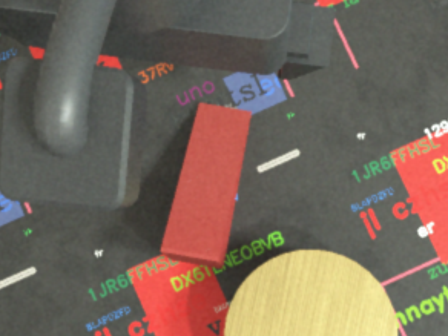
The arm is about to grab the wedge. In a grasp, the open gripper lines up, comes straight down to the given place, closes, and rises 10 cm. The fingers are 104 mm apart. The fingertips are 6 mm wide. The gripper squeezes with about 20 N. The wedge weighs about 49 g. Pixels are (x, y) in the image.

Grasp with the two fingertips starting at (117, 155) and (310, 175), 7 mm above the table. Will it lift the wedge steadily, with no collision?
Yes.
